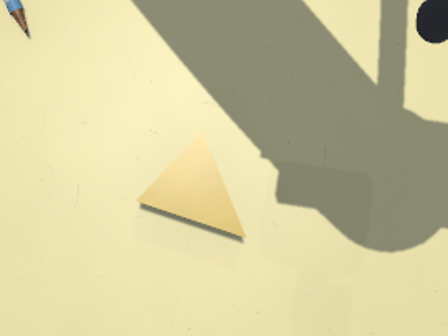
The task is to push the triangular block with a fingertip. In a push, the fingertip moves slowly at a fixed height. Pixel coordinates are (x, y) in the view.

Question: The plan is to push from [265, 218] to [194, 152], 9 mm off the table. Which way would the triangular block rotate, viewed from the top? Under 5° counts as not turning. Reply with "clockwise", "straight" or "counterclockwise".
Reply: counterclockwise
